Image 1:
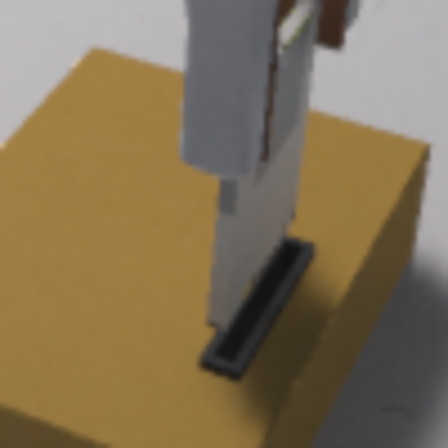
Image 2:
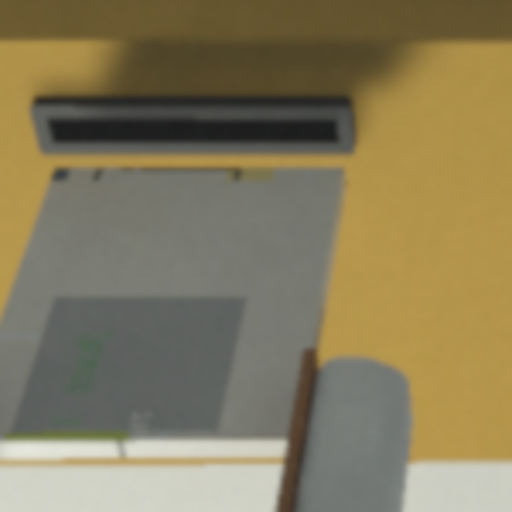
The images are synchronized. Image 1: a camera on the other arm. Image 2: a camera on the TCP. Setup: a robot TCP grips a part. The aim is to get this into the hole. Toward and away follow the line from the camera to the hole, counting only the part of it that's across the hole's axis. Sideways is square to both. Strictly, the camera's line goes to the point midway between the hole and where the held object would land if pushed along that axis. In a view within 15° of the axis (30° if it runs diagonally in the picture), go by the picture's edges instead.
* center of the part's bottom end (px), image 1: [252, 271]
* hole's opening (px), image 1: [260, 298]
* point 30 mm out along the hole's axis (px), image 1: [282, 93]
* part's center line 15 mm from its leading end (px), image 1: [263, 169]
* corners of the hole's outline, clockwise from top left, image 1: [284, 240], [304, 246], [233, 363], [212, 355]
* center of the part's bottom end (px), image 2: [202, 174]
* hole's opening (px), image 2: [194, 131]
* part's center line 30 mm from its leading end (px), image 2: [135, 429]
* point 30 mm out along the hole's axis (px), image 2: [127, 373]
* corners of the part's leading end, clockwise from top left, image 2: [55, 165], [344, 165], [347, 184], [60, 184]
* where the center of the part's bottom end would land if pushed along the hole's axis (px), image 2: [211, 139]
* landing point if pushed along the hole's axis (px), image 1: [248, 302]
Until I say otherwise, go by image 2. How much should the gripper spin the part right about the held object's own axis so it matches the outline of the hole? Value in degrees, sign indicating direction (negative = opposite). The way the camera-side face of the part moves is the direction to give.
0
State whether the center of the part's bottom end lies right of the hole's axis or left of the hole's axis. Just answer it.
right
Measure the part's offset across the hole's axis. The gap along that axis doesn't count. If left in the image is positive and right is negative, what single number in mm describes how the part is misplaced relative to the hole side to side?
-1.6 mm
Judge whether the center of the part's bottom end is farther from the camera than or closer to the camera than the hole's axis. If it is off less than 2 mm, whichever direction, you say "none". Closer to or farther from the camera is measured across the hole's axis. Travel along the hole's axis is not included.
none
